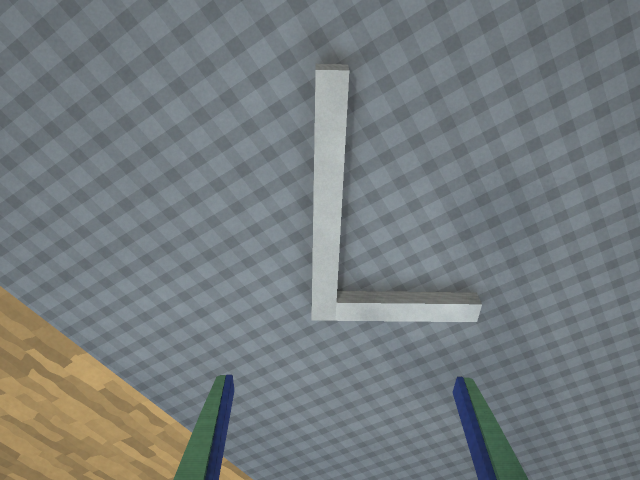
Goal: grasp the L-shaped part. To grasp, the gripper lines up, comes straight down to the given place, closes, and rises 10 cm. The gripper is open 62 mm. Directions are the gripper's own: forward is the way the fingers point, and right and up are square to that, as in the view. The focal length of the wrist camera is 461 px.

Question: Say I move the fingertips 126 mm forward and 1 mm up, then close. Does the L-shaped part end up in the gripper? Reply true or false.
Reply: false
